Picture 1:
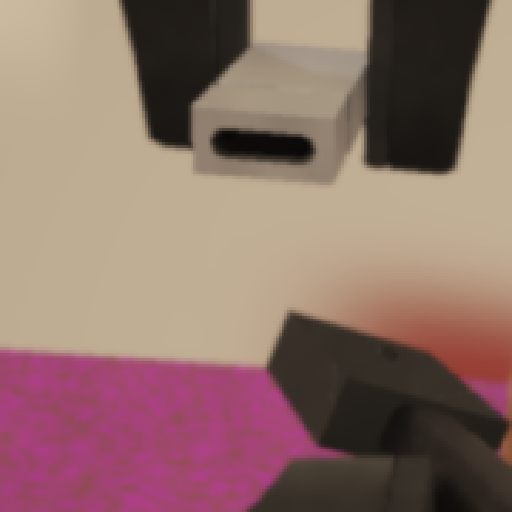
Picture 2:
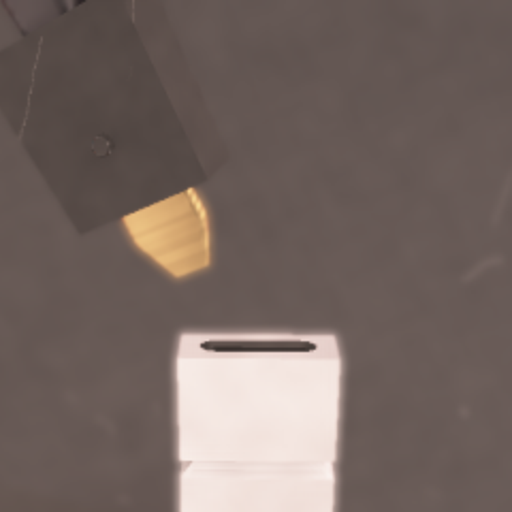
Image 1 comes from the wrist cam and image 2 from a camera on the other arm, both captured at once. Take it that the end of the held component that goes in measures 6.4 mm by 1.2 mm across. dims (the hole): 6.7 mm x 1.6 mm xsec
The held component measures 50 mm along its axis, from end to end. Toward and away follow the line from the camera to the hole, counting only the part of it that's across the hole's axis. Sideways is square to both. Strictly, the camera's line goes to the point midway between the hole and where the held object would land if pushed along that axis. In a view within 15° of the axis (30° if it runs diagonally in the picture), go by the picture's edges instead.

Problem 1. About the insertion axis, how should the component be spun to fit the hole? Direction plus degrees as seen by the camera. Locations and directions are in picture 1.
CCW 21.9°
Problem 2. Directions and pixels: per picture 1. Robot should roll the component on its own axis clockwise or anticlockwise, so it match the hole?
anticlockwise
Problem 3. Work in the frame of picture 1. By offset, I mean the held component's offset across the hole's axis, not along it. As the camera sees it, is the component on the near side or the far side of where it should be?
the far side
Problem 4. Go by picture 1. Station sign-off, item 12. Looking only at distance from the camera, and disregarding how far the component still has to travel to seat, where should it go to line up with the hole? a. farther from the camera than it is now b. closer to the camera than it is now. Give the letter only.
b
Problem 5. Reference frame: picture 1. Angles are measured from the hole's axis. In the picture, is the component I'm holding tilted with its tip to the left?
Yes
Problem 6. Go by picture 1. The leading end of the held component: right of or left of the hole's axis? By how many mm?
10 mm right
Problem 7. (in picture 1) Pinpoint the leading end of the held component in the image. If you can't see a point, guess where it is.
(323, 330)
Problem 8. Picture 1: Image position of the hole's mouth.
(263, 146)
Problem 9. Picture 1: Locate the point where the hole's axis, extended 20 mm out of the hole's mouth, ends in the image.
(196, 238)
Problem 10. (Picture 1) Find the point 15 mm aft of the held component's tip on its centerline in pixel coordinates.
(396, 411)
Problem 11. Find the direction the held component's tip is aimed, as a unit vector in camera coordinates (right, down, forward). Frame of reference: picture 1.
[-0.44, -0.41, 0.80]
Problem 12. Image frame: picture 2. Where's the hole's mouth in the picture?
(258, 346)
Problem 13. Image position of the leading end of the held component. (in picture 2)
(193, 270)
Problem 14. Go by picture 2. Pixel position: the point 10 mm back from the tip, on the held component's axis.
(124, 142)
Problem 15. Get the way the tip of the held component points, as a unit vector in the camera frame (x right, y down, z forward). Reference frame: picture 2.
[0.45, 0.78, 0.44]
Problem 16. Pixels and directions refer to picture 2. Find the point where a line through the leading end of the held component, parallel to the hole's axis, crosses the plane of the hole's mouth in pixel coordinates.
(193, 288)
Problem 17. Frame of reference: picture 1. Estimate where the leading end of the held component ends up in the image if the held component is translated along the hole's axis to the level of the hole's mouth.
(325, 323)
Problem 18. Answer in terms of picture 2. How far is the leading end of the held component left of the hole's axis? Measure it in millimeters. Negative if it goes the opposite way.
4
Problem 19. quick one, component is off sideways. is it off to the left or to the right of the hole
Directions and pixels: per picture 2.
to the left
